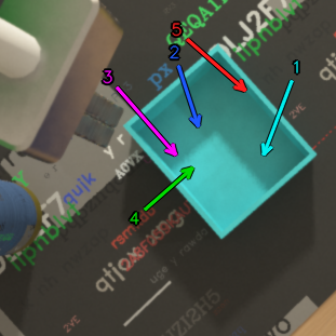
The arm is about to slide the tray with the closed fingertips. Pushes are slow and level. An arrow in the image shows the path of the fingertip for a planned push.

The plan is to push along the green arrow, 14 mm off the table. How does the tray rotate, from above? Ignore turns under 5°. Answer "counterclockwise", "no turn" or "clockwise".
no turn
